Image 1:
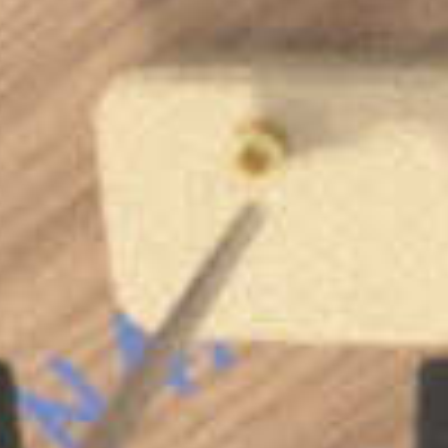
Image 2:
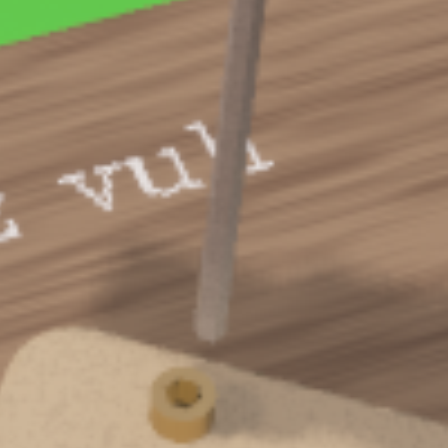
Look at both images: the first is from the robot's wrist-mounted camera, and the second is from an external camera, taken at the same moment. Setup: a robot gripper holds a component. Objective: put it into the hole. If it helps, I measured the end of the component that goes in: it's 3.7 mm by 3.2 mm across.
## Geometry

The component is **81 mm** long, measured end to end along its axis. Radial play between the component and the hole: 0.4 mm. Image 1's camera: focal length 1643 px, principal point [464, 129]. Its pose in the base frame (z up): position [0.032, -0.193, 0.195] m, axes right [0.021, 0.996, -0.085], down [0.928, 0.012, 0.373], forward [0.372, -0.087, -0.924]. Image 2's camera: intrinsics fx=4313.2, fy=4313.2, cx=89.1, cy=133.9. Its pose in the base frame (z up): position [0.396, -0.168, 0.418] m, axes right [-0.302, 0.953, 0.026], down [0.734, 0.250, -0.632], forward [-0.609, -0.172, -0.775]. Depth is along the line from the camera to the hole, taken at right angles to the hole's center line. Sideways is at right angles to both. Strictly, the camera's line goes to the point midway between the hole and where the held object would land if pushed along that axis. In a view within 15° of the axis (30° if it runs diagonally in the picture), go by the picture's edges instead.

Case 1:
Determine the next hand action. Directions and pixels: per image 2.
Swing the component's back end 6° toward the viewer, pivoting on its tip. Move the component 2 mm to the left and 1 mm away from the viewer. Then guide it straight in.
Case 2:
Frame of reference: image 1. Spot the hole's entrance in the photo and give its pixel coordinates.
[254, 160]
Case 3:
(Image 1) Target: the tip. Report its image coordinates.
[252, 215]
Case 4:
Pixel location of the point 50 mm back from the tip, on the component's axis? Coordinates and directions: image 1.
[131, 400]
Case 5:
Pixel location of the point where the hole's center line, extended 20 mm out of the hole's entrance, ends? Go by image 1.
[217, 230]
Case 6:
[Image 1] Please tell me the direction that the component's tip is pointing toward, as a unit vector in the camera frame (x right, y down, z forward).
[0.08, -0.27, 0.96]
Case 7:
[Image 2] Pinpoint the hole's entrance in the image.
[183, 393]
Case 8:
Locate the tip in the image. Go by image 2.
[209, 331]
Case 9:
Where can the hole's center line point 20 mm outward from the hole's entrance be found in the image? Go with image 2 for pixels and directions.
[190, 289]
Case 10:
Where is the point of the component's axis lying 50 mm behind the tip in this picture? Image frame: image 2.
[247, 10]
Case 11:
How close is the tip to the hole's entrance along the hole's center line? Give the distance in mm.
14 mm
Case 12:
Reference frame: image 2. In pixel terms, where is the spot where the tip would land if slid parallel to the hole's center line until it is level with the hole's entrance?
[203, 404]
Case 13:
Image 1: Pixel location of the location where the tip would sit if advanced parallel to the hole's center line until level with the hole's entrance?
[276, 166]
